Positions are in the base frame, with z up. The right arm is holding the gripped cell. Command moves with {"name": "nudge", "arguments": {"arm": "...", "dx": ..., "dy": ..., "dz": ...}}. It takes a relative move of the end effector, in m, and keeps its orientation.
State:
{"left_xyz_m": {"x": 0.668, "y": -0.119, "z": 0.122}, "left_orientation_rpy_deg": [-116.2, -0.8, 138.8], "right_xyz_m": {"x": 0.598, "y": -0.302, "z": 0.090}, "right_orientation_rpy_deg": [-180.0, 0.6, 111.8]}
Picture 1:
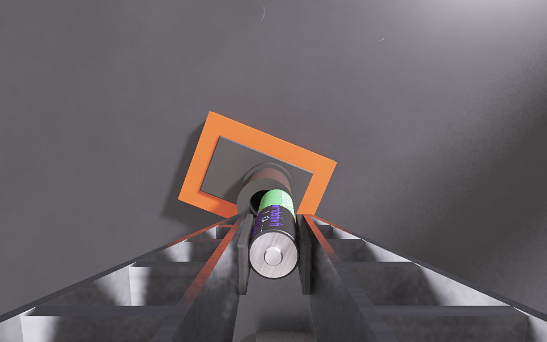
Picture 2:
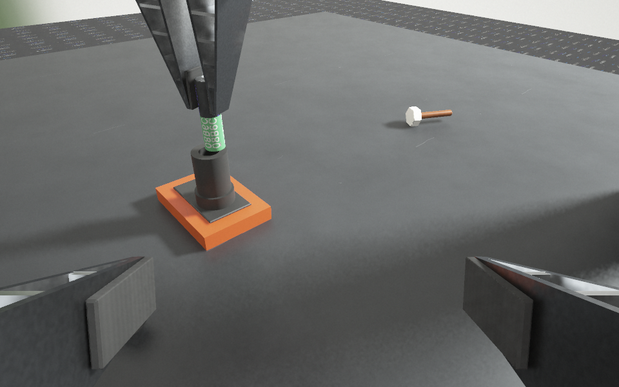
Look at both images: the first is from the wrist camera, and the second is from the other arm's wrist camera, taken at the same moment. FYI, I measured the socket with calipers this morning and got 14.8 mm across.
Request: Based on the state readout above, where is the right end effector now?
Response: {"x": 0.598, "y": -0.302, "z": 0.090}
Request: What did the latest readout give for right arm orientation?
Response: [-180.0, 0.6, 111.8]
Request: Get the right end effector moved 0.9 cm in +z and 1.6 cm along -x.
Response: {"name": "nudge", "arguments": {"arm": "right", "dx": -0.016, "dy": 0.000, "dz": 0.009}}
